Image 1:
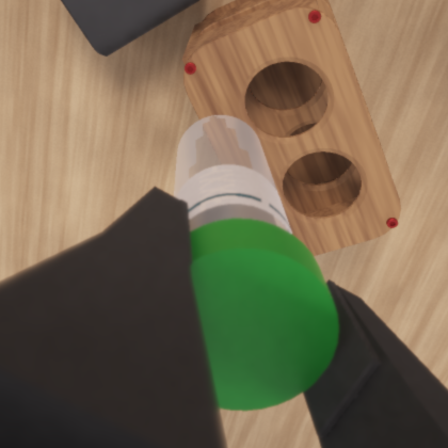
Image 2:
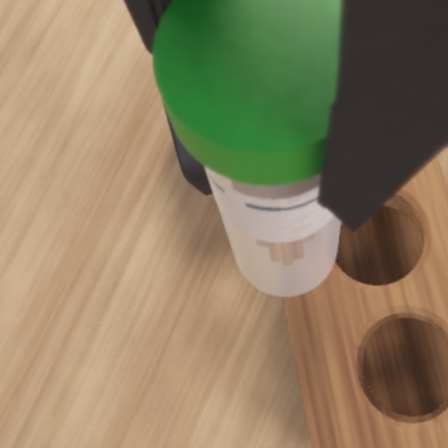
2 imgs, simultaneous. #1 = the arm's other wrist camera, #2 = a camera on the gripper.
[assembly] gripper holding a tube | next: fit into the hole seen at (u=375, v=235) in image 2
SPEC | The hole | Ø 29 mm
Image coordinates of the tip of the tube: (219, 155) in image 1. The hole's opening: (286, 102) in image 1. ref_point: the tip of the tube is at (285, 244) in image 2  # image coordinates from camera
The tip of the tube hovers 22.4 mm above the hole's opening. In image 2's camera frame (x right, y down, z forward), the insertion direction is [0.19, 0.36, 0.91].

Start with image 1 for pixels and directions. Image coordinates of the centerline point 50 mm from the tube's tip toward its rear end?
(227, 214)
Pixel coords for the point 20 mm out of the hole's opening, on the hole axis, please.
(287, 125)
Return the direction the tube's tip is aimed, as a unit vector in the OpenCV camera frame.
[0.05, -0.34, 0.94]
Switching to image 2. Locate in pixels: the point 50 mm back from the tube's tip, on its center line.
(279, 179)
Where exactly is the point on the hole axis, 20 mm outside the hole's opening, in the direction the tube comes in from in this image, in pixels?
(371, 223)
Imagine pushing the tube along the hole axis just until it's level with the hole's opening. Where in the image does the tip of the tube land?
(297, 255)
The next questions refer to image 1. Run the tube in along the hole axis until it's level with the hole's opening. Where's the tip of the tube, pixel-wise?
(223, 127)
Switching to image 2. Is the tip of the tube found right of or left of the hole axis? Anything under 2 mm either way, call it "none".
left
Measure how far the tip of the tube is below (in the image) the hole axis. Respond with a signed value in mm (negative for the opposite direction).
+5
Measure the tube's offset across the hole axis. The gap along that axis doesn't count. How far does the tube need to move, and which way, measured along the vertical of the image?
5 mm toward the top
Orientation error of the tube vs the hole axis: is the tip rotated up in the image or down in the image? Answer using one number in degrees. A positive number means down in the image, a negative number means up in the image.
+8
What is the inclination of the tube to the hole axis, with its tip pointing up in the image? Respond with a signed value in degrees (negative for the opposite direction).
-8
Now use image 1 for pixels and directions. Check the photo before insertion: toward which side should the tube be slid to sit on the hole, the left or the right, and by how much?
The right, 22 mm
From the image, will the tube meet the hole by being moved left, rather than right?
No
